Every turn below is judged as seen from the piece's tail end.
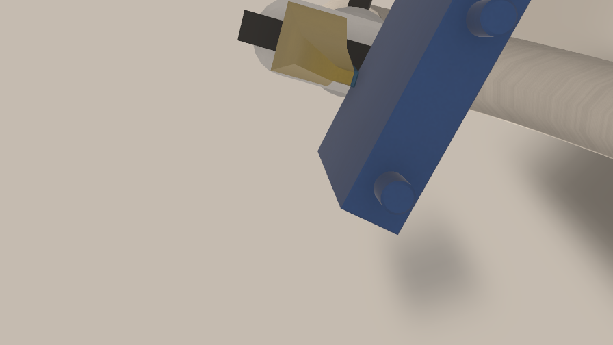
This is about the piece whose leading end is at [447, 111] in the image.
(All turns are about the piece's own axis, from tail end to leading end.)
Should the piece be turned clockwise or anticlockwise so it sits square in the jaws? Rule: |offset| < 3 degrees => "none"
Clockwise
